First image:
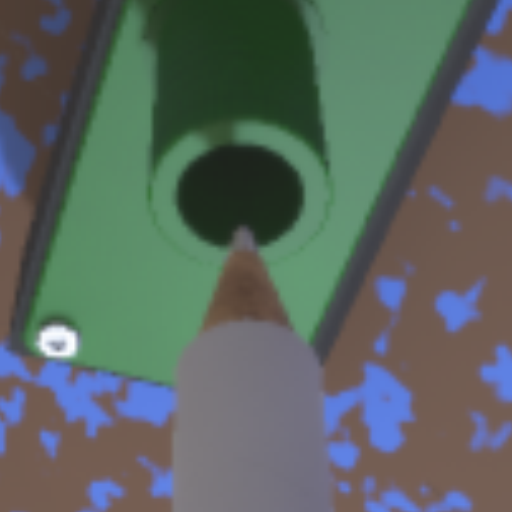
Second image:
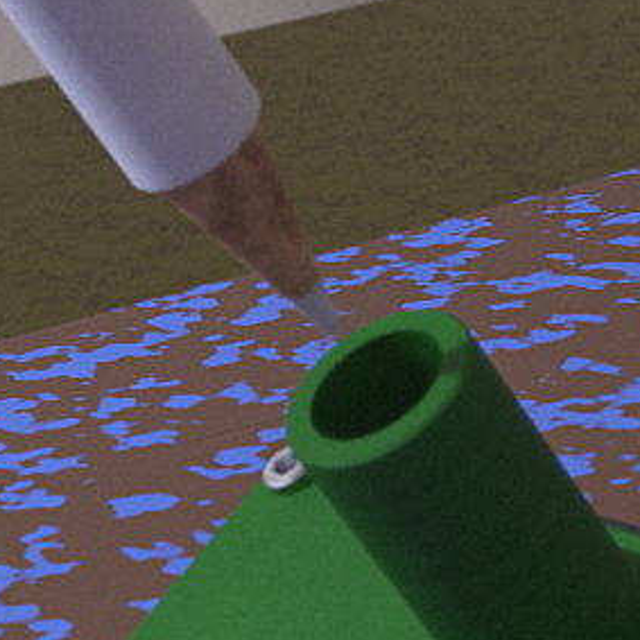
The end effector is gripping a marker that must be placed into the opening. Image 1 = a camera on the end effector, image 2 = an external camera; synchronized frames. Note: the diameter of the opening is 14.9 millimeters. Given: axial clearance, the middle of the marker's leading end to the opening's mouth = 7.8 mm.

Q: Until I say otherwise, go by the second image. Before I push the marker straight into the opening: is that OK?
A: Yes. It's lined up and straight, so push it straight in.
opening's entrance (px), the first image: x=240, y=197
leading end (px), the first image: x=243, y=232
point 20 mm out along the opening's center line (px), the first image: x=243, y=295
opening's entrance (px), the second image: x=375, y=384
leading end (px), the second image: x=335, y=331
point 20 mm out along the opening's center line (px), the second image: x=271, y=242
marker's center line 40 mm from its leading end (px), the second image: x=115, y=28
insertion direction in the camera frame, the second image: [0.54, 0.70, 0.46]
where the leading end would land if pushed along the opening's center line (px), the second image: x=375, y=385
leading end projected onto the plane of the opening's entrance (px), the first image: x=241, y=196
